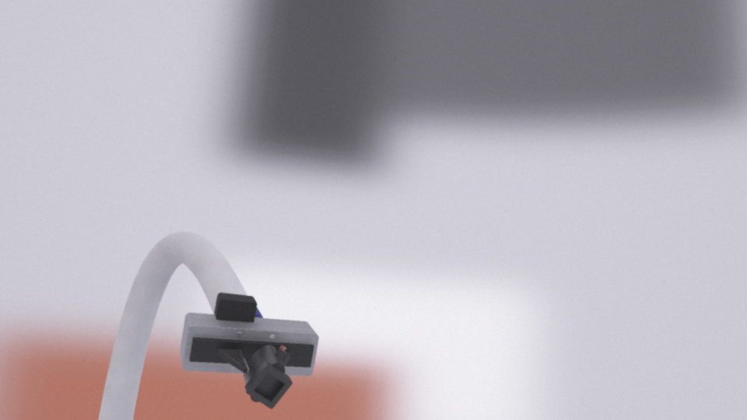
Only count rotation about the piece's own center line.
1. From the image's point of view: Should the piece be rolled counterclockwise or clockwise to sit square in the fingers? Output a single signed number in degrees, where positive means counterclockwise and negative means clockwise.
+30
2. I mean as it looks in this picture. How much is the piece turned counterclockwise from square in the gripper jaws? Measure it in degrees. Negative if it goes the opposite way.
-30
